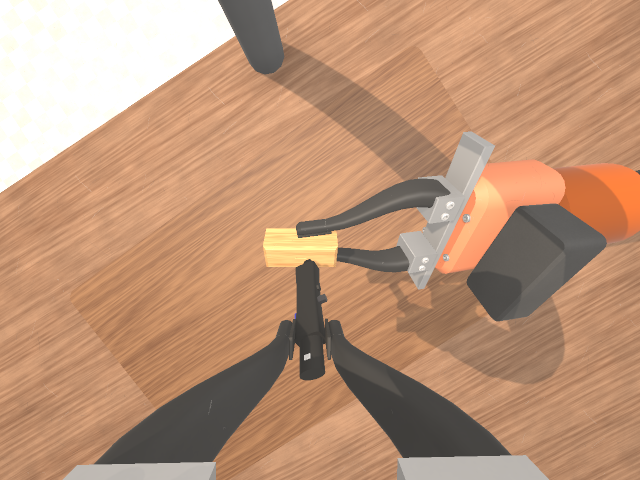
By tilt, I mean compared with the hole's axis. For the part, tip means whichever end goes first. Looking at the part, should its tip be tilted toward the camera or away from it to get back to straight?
toward
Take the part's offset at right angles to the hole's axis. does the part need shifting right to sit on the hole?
no
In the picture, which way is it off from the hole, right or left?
right
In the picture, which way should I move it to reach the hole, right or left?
left
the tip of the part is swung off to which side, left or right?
left
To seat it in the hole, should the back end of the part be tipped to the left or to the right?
left
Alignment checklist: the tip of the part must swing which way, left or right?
right
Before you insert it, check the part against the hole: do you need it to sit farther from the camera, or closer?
Farther
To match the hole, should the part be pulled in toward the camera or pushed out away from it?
Pushed out
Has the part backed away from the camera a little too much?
No
